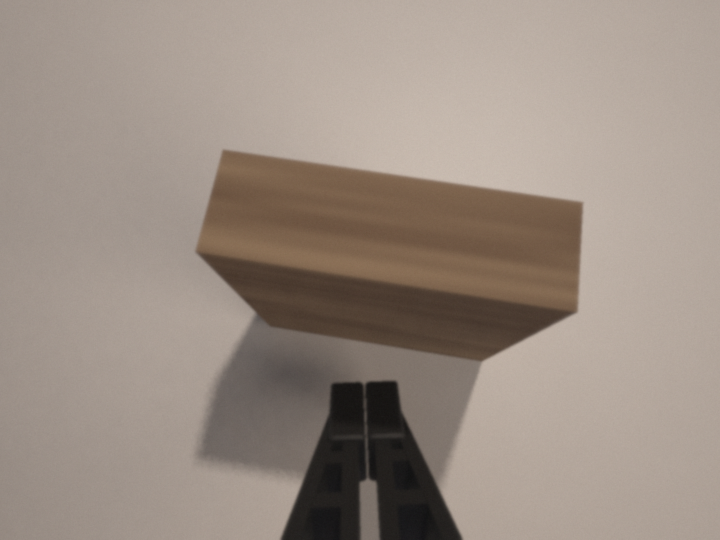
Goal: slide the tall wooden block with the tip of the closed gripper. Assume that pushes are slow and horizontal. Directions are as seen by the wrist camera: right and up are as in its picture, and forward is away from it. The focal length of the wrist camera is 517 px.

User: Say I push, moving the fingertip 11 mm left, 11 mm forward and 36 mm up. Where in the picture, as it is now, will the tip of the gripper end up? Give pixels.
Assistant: (322, 243)

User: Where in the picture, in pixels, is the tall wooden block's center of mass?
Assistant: (384, 281)

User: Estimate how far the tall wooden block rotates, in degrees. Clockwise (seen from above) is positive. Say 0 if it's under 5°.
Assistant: 40

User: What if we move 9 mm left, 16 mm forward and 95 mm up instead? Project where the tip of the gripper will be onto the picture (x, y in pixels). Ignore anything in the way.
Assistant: (331, 15)
